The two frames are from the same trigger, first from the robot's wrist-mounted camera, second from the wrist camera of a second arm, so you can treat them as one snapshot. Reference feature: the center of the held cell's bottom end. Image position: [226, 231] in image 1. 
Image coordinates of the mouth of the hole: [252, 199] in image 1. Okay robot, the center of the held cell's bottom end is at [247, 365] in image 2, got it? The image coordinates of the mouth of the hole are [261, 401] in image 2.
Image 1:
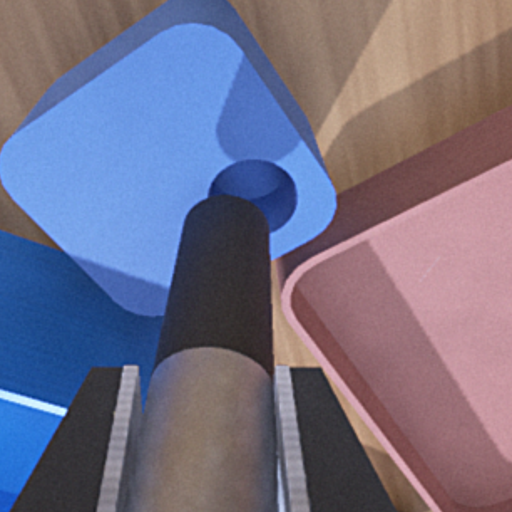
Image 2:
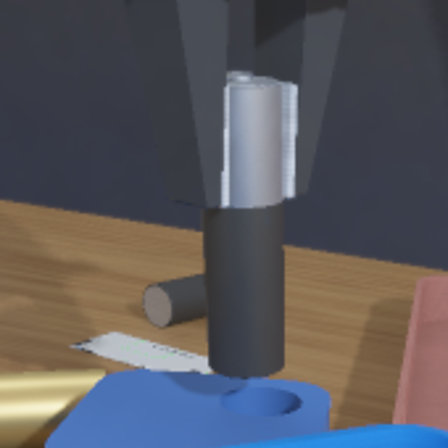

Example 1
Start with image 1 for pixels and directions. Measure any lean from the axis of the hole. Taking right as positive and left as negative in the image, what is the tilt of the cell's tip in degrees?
4°
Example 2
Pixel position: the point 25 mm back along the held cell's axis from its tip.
[218, 317]
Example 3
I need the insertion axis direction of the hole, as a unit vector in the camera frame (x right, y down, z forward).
[0.00, -0.44, 0.90]
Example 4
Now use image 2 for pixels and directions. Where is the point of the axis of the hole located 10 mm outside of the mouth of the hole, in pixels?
[261, 363]
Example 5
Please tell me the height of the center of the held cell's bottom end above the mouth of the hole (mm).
11.1
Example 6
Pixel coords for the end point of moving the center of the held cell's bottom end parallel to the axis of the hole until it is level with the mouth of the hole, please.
[246, 408]
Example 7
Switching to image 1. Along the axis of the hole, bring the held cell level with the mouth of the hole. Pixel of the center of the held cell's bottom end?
[225, 202]
